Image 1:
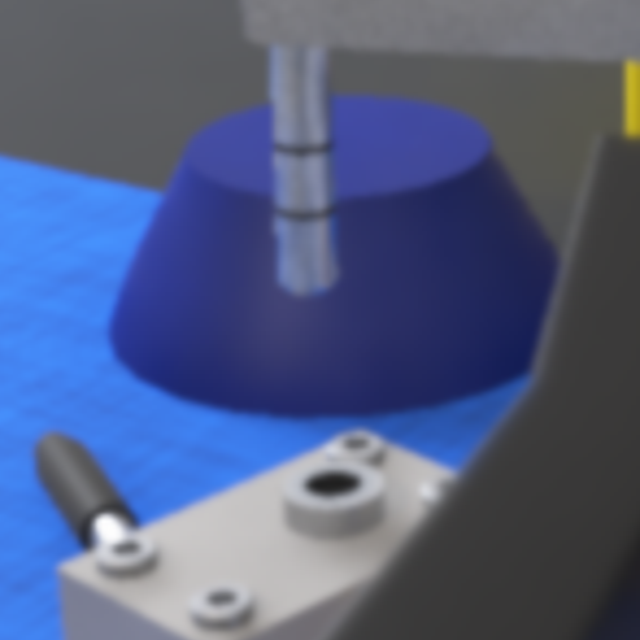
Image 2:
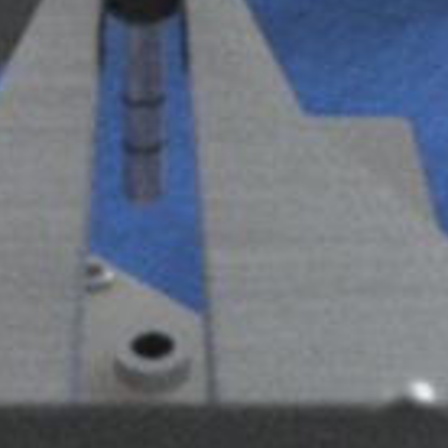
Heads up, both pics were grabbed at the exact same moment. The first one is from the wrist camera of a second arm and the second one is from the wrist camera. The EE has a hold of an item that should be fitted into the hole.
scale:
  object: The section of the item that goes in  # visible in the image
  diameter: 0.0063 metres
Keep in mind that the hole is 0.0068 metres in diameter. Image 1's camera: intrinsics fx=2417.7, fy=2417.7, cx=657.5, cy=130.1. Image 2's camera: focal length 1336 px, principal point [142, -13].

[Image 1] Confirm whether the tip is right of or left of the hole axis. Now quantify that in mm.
left, 1.8 mm
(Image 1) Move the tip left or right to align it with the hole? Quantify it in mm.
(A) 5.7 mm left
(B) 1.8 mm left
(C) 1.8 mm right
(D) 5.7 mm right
C
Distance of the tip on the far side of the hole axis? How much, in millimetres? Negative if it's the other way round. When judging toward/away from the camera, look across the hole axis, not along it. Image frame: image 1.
-0.7
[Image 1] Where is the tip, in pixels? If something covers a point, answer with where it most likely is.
[308, 287]
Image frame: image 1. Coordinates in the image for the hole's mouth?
[333, 484]
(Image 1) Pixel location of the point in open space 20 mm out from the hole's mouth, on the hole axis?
[326, 325]
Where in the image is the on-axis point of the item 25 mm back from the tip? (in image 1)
[301, 72]
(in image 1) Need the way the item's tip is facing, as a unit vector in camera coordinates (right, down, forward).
[-0.02, 0.95, 0.30]
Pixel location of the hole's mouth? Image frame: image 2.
[152, 346]
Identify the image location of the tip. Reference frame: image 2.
[142, 197]
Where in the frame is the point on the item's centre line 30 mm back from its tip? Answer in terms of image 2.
[142, 9]
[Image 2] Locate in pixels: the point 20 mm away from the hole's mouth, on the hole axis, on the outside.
[149, 233]
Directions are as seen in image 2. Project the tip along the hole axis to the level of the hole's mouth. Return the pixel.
[146, 338]
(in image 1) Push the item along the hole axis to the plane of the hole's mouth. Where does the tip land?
[317, 488]
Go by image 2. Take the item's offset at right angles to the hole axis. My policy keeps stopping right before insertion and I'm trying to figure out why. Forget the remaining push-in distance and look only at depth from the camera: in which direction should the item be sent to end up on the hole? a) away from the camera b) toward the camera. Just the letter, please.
b
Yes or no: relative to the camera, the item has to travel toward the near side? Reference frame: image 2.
Yes
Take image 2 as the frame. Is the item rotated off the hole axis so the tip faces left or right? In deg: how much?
left, 1 degree
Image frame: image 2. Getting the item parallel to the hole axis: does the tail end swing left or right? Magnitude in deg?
left, 1 degree
